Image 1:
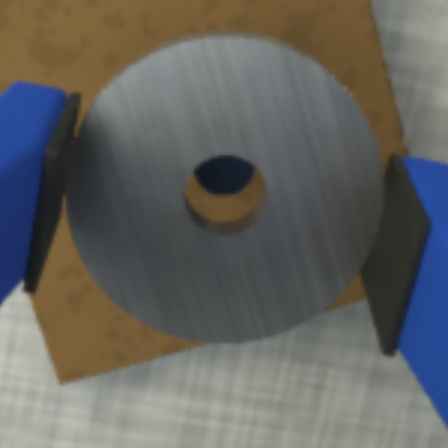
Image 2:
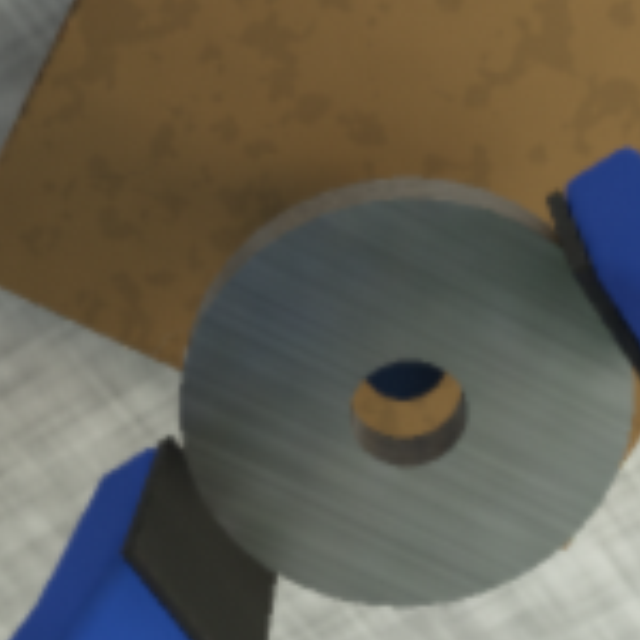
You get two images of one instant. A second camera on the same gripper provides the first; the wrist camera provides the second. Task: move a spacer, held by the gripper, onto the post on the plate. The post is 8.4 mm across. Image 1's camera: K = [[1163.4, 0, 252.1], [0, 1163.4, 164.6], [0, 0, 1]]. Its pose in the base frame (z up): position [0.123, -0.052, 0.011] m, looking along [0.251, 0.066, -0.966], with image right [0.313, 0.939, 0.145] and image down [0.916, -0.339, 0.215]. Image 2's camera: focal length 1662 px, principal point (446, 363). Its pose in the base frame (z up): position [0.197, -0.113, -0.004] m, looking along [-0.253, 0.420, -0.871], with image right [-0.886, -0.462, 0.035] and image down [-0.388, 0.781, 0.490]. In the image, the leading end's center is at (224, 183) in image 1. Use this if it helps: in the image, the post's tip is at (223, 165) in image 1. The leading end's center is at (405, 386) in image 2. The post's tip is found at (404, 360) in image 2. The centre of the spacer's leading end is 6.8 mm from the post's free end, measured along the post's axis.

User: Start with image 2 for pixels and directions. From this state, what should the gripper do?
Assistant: It's lined up and straight, so slide it straight on.
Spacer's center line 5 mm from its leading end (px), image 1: (225, 193)
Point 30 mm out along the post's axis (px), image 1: (231, 232)
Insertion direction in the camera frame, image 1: [-0.05, -0.24, 0.97]
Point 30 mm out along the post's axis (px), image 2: (427, 518)
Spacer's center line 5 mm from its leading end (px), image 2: (408, 410)
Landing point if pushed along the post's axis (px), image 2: (400, 355)
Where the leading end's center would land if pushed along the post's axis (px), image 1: (222, 170)
